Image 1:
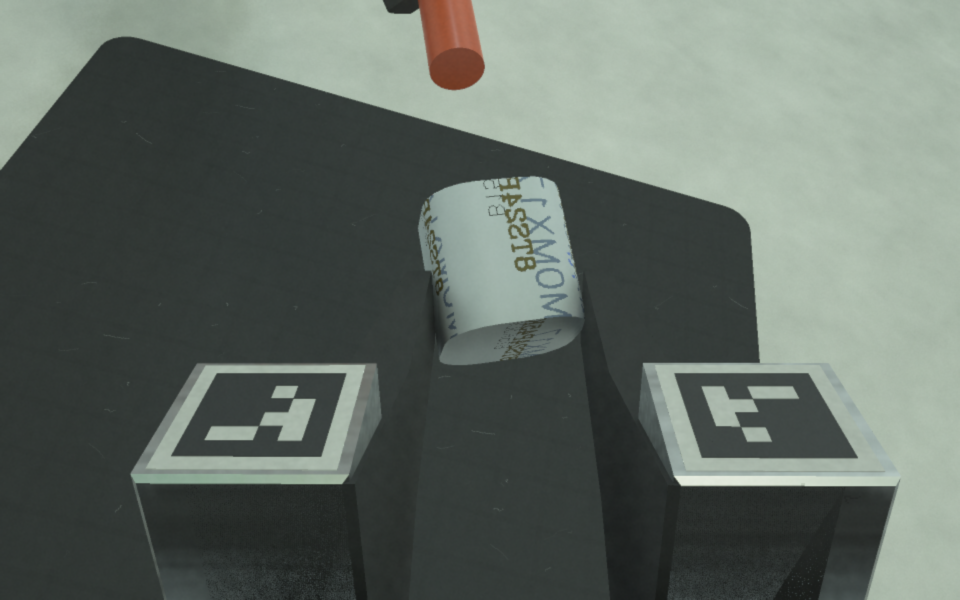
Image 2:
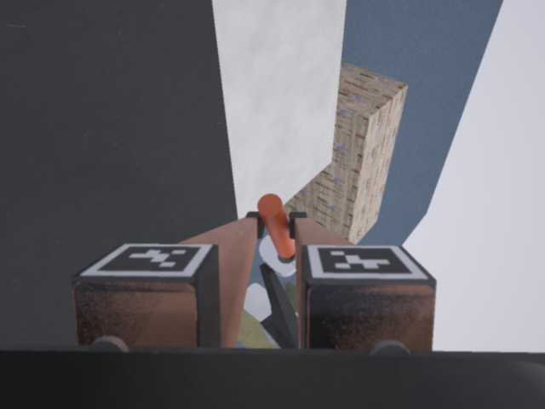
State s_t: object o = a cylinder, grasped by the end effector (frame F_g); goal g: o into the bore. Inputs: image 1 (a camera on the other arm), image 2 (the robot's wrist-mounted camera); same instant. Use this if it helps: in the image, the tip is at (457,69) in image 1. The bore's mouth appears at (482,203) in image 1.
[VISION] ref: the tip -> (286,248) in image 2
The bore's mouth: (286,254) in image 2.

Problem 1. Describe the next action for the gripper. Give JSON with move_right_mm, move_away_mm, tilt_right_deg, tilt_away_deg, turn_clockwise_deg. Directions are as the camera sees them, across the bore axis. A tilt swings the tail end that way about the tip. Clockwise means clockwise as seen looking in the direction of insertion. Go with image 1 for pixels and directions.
{"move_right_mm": 0.0, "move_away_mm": 0.1, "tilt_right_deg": 0, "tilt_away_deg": -14, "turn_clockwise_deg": 0}
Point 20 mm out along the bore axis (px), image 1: (462,97)
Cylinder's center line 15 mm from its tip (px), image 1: (446,11)
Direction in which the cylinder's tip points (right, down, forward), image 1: [0.14, 0.84, -0.52]
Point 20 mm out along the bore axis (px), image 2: (286,249)
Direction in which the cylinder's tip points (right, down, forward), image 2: [0.15, 0.46, 0.88]
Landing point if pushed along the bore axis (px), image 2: (286,254)
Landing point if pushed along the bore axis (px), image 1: (482,203)
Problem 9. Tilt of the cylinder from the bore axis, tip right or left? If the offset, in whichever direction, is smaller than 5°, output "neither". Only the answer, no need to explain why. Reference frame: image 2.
Right
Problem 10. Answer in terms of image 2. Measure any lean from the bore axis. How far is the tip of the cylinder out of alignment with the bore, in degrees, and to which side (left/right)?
7.3 degrees, right
